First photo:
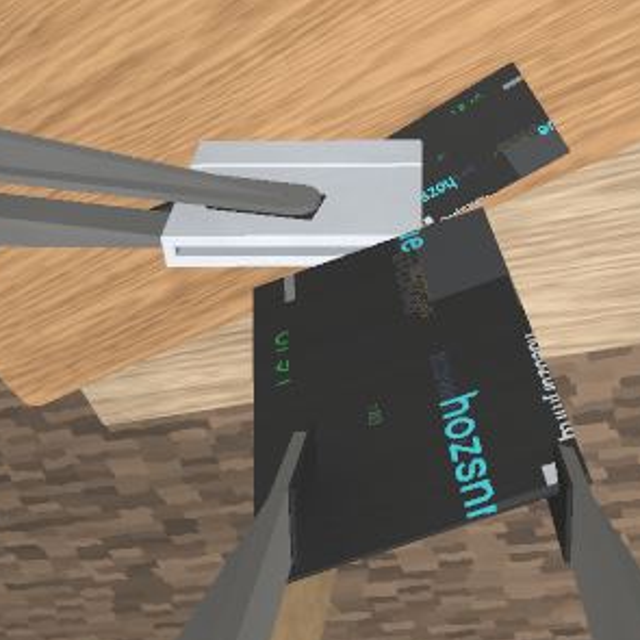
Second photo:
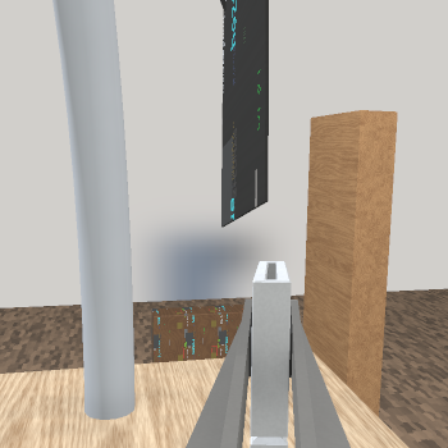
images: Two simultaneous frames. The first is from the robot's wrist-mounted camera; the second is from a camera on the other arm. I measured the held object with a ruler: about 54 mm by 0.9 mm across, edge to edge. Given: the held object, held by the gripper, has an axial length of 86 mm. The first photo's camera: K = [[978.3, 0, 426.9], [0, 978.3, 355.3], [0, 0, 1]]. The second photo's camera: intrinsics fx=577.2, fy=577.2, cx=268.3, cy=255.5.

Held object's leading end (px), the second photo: (241, 216)
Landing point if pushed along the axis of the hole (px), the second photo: (240, 263)
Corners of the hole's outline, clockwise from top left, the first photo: (174, 248), (408, 247), (408, 256), (176, 257)
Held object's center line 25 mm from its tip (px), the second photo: (241, 136)
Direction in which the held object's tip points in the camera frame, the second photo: [0.00, 1.00, -0.08]
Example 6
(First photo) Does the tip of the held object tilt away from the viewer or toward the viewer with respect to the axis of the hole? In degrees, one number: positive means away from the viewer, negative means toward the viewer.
2
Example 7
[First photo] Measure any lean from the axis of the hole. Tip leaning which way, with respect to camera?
Away from the camera.
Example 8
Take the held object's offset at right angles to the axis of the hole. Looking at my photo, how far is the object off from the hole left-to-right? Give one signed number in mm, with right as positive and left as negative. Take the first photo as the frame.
+16.9 mm
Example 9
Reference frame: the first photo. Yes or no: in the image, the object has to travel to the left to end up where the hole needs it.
Yes
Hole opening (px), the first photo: (291, 252)
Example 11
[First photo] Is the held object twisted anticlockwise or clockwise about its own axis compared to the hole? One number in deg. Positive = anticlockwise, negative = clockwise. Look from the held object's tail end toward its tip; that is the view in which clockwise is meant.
17
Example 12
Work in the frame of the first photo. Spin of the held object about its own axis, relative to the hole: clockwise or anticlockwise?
Anticlockwise
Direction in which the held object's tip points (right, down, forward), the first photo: [-0.14, -0.60, 0.79]
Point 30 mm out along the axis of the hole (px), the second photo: (274, 159)
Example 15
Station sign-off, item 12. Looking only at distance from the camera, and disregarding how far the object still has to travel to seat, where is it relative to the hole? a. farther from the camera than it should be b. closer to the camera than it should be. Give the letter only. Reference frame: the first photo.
b
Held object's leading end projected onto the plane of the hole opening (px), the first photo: (370, 215)
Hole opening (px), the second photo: (272, 269)
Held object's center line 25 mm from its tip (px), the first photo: (379, 312)
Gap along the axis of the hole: 14.4 mm
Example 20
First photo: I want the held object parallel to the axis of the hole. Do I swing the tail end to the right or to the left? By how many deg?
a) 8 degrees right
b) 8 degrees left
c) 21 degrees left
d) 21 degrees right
b
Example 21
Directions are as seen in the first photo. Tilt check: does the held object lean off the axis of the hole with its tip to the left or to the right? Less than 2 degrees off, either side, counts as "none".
Left
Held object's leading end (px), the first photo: (367, 248)
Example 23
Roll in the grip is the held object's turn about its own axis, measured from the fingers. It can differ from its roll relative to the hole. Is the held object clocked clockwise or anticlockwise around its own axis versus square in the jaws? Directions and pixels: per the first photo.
Anticlockwise
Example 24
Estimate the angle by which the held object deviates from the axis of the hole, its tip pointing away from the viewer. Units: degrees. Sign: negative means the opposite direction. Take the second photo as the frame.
-8
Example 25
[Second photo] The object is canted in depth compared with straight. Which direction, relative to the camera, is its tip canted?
Toward the camera
